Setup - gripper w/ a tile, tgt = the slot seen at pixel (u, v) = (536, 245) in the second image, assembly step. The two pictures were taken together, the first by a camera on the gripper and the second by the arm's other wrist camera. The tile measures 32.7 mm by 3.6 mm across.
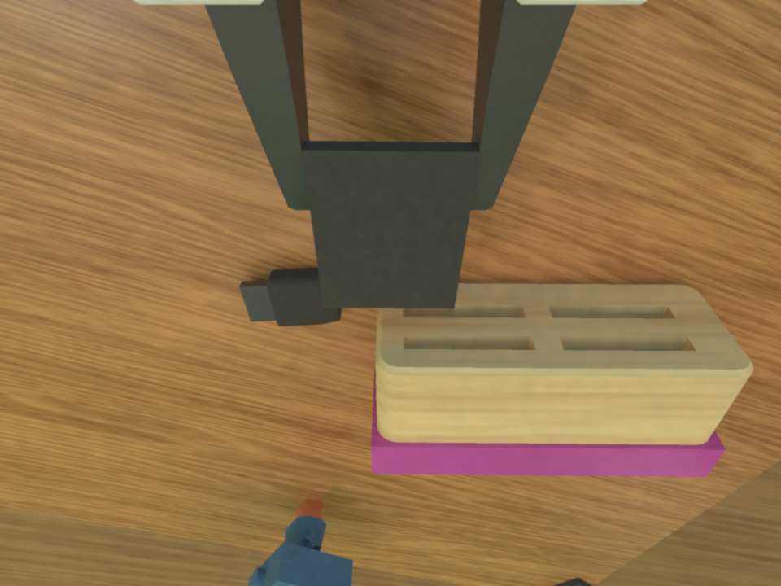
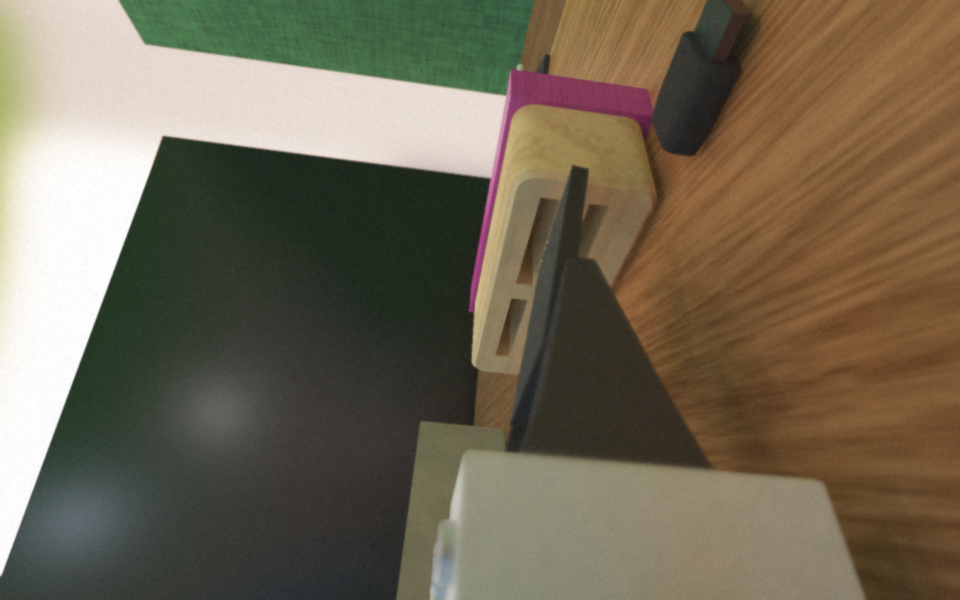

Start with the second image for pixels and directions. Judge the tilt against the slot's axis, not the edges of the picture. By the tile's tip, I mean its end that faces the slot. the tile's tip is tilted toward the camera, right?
no

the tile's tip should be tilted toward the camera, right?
yes

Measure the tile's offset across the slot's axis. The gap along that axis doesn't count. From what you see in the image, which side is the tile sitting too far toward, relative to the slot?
The right

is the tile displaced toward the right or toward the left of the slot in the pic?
toward the right

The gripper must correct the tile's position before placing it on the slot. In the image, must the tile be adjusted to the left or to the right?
To the left

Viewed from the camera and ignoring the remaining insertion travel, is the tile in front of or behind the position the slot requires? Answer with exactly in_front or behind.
in_front

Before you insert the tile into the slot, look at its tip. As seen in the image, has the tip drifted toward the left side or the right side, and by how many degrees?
The right side, 9 degrees

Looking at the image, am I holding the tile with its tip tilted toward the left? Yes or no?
No

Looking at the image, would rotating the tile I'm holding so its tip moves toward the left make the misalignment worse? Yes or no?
No
